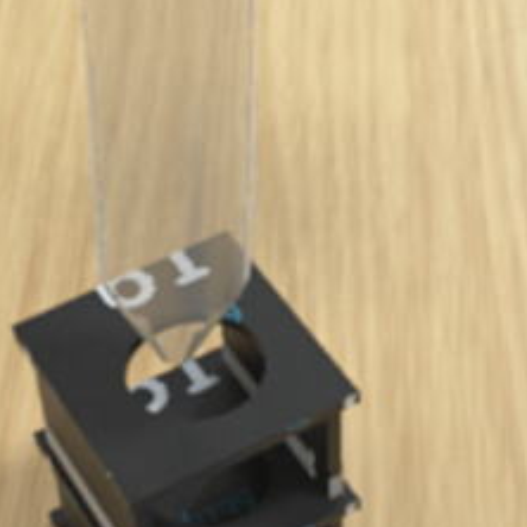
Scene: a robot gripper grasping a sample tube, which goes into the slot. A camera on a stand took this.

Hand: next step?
Swing the sample tube's back end 3 degrees left, pivoting on its lower end. Move the sample tube 3.4 mm right and 7.0 mm farther from the camera. Then slide it straight in.
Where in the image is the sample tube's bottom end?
(175, 351)
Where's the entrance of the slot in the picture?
(195, 365)
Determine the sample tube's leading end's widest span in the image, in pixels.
36 px
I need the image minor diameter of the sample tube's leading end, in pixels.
28 px
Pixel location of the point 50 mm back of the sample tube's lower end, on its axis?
(171, 154)
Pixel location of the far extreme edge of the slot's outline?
(189, 313)
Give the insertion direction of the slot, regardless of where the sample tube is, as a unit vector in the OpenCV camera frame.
[0.05, 0.71, 0.71]
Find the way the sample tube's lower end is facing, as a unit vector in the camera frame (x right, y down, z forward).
[-0.01, 0.69, 0.73]
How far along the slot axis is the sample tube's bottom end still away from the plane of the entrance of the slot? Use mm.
12.5 mm
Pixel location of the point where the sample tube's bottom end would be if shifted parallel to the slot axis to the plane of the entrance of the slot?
(180, 395)
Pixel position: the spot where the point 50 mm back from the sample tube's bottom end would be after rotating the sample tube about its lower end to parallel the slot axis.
(153, 149)
